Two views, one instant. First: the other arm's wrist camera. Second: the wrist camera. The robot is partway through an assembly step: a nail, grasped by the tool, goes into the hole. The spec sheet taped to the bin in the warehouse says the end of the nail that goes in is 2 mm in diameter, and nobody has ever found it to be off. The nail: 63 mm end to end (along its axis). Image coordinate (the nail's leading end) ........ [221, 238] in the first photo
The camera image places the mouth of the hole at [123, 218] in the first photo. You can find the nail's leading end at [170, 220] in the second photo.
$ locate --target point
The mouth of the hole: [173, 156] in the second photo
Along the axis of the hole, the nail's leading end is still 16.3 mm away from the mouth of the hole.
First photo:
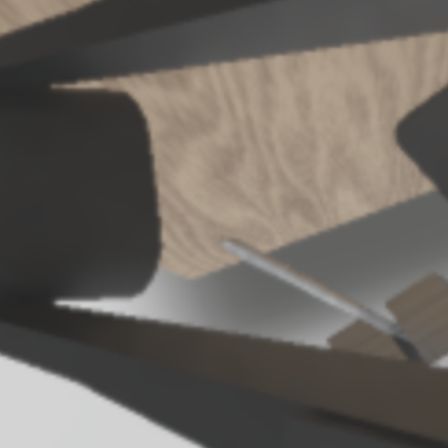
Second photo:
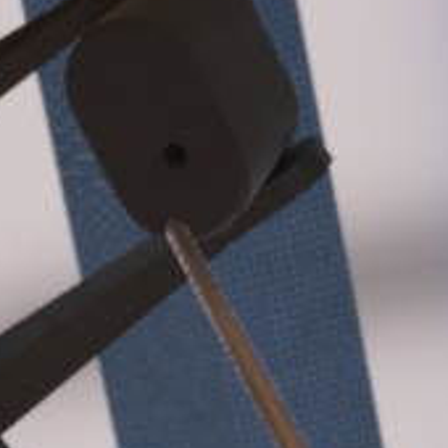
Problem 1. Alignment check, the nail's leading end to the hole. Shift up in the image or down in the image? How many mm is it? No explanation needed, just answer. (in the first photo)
up, 2.7 mm
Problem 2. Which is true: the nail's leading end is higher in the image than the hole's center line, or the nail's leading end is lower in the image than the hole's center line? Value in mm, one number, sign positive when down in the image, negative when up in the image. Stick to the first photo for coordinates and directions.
+2.7
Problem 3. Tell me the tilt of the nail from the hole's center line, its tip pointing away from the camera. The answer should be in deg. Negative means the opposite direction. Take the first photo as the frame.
-22
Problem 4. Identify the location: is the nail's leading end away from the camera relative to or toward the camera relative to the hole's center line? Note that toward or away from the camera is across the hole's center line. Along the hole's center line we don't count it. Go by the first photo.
away
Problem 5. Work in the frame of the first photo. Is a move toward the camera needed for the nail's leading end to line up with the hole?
yes
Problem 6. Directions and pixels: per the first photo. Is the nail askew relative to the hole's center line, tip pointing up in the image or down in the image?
up
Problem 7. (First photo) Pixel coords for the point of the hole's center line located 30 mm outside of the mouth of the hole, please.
[327, 215]
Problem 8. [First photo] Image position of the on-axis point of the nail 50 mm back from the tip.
[386, 325]
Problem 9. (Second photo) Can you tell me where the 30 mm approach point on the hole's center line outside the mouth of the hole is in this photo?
[79, 268]
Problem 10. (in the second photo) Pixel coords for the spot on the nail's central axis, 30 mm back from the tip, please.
[251, 370]
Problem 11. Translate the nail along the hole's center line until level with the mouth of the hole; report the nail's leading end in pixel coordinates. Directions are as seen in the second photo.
[215, 162]
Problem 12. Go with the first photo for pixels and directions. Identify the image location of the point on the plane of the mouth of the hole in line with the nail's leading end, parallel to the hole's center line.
[108, 241]
